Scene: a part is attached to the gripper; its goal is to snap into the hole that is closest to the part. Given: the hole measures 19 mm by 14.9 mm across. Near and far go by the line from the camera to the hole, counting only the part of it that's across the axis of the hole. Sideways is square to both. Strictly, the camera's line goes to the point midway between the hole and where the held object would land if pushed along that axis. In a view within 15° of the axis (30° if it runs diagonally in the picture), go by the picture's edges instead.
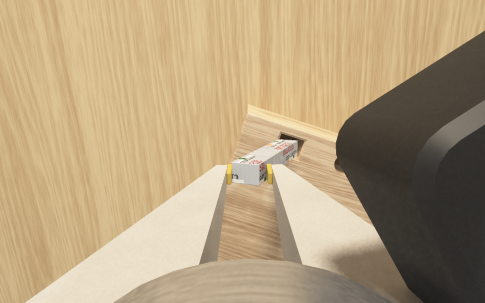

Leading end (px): (287, 147)
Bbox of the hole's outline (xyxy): [275, 133, 305, 158]
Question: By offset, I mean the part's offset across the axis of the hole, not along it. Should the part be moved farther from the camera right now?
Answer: Yes
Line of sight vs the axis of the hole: 17°
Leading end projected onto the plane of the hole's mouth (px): (286, 143)
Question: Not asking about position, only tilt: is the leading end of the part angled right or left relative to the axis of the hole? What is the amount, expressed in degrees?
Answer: 16° right
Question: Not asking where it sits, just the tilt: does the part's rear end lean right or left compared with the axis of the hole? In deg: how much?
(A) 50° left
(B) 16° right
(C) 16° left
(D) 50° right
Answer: C
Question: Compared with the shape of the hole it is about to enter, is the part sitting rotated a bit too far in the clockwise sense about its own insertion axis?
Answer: No
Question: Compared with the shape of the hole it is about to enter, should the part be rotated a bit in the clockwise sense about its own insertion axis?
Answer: Yes
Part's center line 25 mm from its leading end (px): (278, 152)
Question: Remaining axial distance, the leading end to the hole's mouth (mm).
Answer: Hard to tell from this far: roughly 0 to 22 mm. A closer look would help.
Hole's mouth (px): (290, 146)
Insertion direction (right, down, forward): [0.02, -0.29, 0.96]
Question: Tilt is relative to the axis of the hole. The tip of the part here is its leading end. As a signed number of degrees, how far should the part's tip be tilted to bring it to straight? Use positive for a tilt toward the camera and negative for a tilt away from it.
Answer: +14°
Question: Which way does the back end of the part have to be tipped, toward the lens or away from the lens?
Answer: Away from the lens
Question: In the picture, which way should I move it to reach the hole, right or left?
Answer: right
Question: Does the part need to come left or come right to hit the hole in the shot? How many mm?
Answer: Right, 1.8 mm
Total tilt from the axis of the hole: 21°
